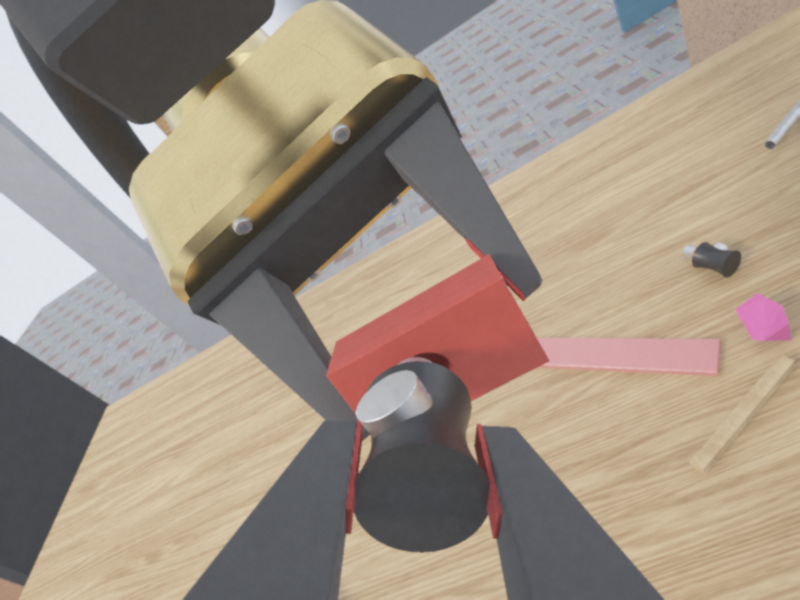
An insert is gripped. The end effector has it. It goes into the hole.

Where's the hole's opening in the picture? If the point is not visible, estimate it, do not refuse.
[428, 375]
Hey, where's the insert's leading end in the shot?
[416, 378]
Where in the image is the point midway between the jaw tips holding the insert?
[418, 432]
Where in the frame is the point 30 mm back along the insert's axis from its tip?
[420, 485]
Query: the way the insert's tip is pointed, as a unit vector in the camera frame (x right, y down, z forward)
[0.01, -0.37, 0.93]
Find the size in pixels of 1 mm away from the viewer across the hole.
4.2
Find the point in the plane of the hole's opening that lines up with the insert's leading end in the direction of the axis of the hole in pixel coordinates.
[415, 369]
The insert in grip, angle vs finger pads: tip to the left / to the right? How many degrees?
0°
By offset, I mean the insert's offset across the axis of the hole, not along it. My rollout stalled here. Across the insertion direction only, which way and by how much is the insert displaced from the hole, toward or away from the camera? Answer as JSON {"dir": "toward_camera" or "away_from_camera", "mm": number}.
{"dir": "toward_camera", "mm": 1.5}
